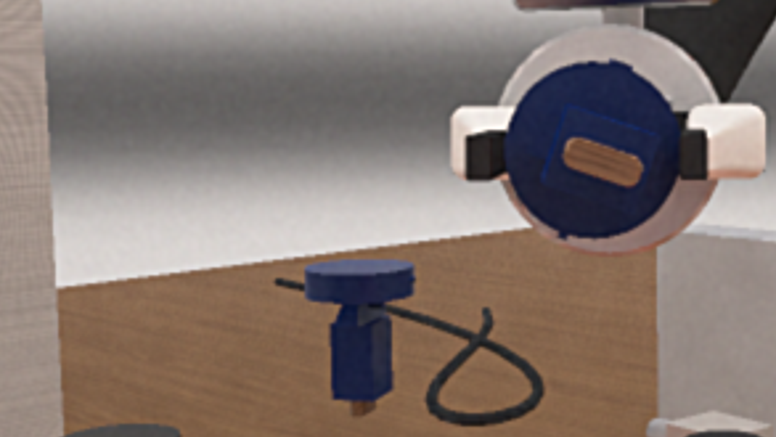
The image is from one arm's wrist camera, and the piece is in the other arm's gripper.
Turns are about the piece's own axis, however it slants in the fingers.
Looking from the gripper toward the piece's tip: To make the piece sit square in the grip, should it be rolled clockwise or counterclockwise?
clockwise
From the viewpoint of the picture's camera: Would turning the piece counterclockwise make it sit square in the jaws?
yes
